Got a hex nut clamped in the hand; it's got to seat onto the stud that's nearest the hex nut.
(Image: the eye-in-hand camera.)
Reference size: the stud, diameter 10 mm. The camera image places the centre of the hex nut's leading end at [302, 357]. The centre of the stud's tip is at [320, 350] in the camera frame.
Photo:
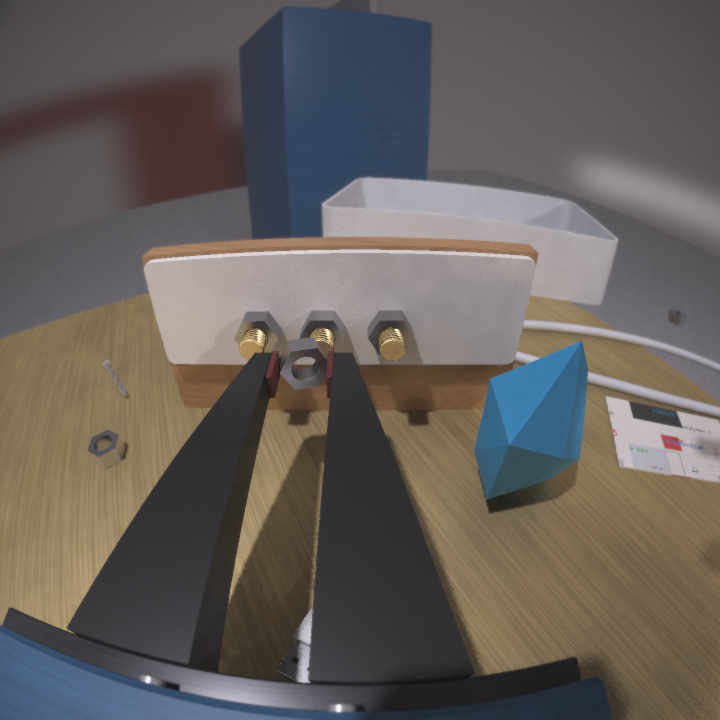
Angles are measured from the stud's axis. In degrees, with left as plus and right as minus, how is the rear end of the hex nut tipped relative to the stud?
-14°
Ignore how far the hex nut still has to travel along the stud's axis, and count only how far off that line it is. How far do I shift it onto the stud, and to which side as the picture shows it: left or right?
6.2 mm to the right
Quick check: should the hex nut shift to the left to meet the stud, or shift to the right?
It should shift to the right.
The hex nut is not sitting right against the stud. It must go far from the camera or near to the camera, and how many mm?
Near to the camera, by 1.6 mm.
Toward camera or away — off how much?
1.6 mm away from the camera.
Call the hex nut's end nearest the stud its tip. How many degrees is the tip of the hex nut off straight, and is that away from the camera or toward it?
6°, away from the camera
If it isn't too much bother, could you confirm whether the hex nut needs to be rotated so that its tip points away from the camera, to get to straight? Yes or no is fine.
No
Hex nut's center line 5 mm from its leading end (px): [304, 364]
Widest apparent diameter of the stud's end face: 25 px
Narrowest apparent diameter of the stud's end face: 21 px
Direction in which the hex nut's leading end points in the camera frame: [-0.25, -0.51, 0.82]
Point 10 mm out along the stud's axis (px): [318, 366]
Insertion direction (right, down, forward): [0.00, -0.57, 0.82]
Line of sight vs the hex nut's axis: 31 deg
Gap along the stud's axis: 0.40 cm
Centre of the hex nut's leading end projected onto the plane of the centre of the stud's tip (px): [303, 351]
